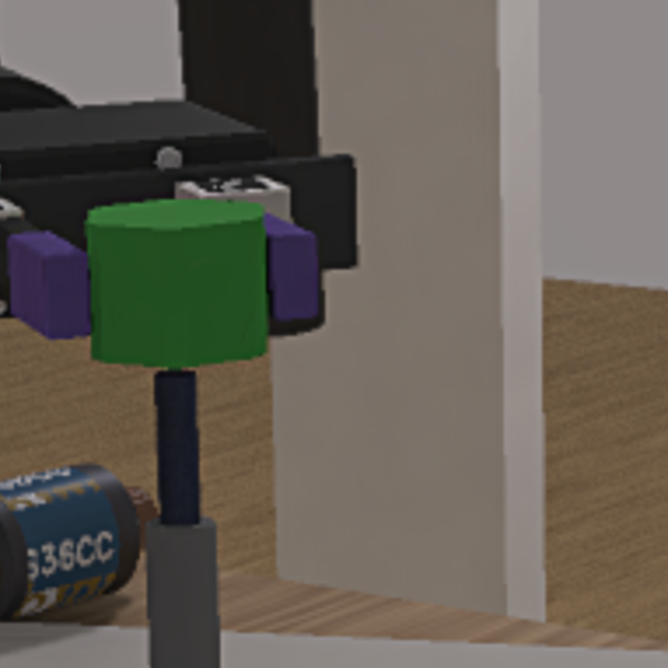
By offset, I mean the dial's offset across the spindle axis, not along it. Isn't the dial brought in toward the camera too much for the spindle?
Yes
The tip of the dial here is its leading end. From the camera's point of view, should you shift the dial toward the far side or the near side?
The far side
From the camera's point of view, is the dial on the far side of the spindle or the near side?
The near side
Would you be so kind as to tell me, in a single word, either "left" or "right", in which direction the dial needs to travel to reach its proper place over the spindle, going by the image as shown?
left
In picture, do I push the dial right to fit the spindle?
No
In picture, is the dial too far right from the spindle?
Yes
